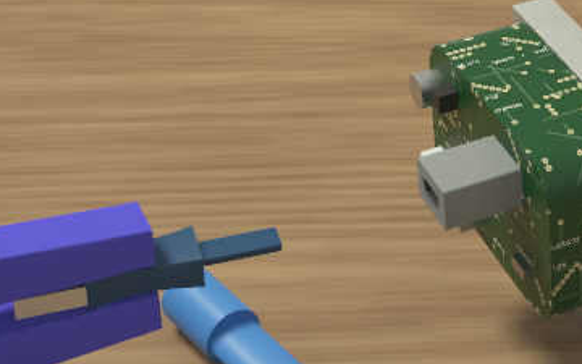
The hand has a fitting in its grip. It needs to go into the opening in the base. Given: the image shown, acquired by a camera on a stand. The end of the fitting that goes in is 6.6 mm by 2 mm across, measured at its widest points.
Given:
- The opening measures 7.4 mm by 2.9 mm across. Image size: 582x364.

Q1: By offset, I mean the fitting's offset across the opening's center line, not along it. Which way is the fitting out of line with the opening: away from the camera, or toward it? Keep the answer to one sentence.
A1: It is out of line away from the camera.

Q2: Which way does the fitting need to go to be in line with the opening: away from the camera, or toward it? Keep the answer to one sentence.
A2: It needs to go toward the camera.

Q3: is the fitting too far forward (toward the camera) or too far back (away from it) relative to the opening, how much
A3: too far back, 10.4 mm

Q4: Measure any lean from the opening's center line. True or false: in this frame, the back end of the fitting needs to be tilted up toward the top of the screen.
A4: False
